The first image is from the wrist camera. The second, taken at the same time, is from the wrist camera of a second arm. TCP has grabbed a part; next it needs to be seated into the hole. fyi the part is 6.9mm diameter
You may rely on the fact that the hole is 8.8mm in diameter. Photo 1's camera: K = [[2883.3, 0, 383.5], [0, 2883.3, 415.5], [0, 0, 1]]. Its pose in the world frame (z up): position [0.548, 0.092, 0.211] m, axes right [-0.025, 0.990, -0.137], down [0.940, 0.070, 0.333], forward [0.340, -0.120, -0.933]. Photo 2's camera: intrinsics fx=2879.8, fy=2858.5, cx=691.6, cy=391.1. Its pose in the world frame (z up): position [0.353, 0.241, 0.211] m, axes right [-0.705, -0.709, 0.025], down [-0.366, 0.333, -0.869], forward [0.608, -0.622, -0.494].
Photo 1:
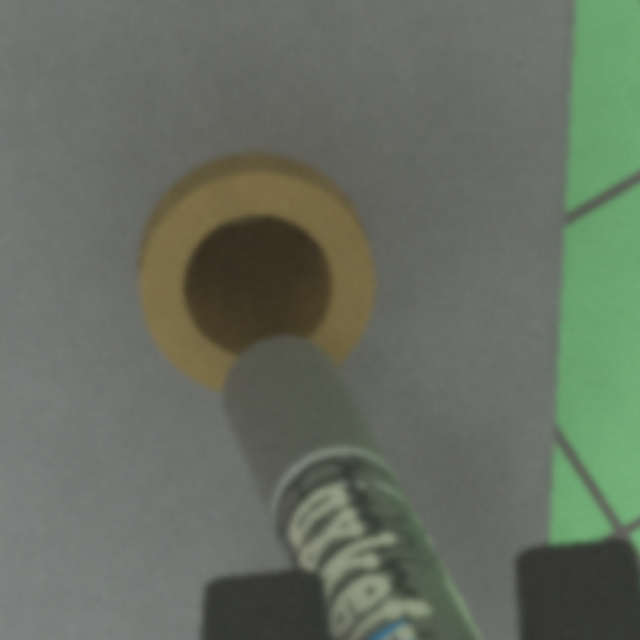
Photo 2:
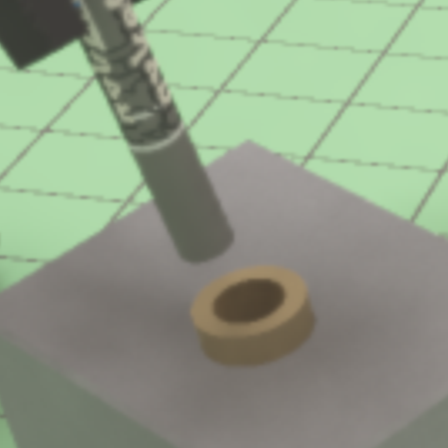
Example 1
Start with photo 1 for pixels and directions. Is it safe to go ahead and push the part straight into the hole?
No. Swing the part's rear end 5.8° left and 2.6° toward the camera, pivoting on its leading end. Shift the part 4.1 mm toward the camera. Then guide it straight in.
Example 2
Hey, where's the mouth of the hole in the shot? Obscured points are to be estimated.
(258, 286)
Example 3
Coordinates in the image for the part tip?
(282, 393)
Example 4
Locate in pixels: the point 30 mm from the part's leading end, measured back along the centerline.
(389, 619)
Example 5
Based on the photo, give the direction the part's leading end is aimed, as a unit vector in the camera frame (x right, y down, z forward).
[-0.20, -0.36, 0.91]
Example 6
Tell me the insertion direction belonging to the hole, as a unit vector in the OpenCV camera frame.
[-0.09, -0.34, 0.94]
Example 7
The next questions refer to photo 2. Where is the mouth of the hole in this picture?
(248, 301)
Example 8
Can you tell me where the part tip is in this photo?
(206, 243)
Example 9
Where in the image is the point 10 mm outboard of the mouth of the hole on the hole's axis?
(228, 232)
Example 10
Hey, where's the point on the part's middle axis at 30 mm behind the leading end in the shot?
(112, 39)
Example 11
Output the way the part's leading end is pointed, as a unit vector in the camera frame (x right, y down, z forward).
[0.23, 0.72, 0.66]
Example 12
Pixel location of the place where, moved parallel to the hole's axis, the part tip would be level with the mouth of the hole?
(221, 293)
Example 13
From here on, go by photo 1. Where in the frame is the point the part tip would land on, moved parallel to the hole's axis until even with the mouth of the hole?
(274, 351)
